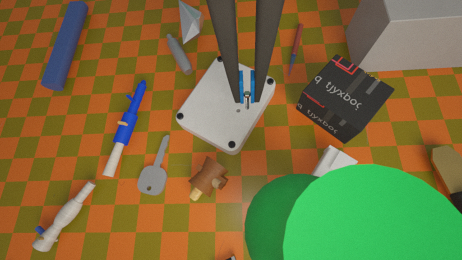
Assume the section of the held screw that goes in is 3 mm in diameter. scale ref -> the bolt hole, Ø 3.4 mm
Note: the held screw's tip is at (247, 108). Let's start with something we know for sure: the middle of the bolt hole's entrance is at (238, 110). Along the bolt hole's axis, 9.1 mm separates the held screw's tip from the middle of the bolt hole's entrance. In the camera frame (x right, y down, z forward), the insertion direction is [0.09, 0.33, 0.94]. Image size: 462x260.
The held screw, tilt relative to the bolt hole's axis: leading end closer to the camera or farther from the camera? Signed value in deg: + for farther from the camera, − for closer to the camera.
-10

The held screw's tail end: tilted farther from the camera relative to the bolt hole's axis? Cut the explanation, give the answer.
Yes

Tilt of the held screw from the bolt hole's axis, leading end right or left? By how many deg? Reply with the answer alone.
Left, 2°

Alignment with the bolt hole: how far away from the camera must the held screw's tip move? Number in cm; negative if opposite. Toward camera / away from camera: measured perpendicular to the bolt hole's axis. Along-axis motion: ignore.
0.33

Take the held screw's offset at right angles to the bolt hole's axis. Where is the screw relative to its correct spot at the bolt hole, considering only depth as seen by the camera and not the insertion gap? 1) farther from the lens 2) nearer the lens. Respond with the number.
2
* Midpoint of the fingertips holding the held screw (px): (247, 98)
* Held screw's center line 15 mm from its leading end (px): (247, 96)
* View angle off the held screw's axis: 36°
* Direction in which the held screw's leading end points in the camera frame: [0.07, 0.49, 0.87]
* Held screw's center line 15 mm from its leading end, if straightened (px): (246, 99)
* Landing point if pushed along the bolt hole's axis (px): (247, 113)
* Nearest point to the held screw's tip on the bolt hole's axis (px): (237, 105)
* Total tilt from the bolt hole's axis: 10°
